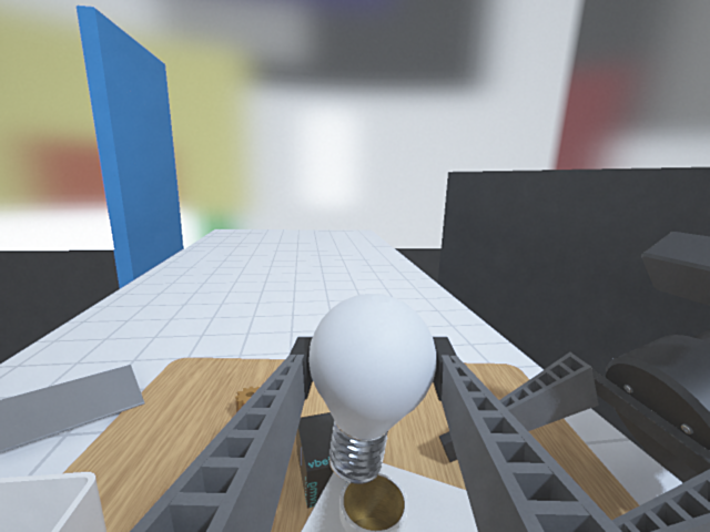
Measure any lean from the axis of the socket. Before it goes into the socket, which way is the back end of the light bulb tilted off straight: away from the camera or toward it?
The back end is tilted 2° toward the camera.
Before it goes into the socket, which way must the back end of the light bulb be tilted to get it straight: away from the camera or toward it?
The back end must be tilted 2° away from the camera.
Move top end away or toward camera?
away
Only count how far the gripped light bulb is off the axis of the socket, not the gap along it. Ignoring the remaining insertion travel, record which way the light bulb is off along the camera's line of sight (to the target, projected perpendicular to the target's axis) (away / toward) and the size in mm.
Away, 17.0 mm
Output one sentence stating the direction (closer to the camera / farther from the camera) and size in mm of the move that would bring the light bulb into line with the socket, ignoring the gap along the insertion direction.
Move it 17.0 mm closer to the camera.
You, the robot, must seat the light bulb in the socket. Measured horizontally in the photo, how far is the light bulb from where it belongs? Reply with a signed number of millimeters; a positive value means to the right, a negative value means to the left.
-9.2 mm
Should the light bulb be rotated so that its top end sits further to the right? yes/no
no
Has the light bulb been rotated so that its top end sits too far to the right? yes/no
yes
